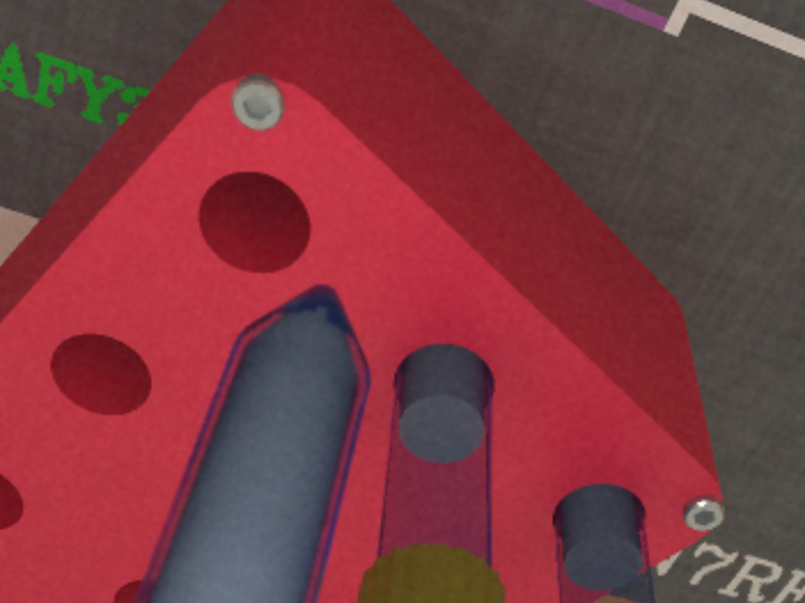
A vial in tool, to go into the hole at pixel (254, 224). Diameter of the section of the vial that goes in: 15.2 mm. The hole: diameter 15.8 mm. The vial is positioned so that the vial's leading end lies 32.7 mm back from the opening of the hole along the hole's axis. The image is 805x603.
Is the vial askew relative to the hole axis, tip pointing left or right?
right

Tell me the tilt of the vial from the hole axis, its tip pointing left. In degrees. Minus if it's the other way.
-3

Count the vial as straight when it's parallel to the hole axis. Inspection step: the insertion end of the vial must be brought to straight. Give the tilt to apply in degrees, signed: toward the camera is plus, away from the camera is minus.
-4°

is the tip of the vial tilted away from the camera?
no

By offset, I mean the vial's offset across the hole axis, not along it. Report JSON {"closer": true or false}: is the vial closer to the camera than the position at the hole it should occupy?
{"closer": true}

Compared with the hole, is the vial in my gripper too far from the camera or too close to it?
It's too close to the camera.
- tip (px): (323, 298)
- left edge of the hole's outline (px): (199, 207)
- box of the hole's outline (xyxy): [198, 171, 310, 273]
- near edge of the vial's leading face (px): (327, 285)
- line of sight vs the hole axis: 30°
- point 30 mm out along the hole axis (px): (217, 345)
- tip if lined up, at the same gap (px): (213, 358)
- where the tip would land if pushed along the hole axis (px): (349, 166)
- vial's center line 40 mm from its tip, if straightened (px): (275, 538)
